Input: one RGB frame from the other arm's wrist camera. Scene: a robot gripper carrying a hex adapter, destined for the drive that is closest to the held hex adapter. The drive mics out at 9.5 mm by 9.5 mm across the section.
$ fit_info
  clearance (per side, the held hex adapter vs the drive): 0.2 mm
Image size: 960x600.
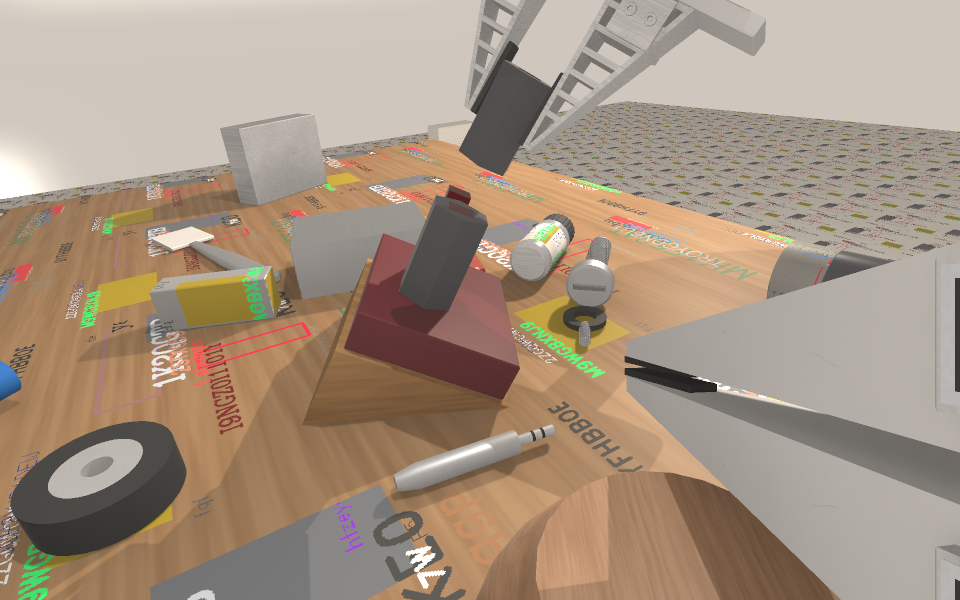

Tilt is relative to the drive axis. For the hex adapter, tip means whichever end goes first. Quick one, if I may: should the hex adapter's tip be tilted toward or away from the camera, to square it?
Toward
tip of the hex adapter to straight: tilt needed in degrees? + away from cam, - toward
-2°
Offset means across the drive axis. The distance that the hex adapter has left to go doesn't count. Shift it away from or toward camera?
Toward
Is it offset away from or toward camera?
Away
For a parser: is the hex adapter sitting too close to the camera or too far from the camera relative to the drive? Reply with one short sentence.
It is too far from the camera.
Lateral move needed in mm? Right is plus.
-3.7 mm
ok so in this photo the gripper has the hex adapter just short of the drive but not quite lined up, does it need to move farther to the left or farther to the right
farther to the left
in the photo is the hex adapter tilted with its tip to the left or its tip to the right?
left
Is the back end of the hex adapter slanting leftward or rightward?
It slants rightward.
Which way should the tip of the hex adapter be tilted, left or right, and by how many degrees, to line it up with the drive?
Right, 4 degrees
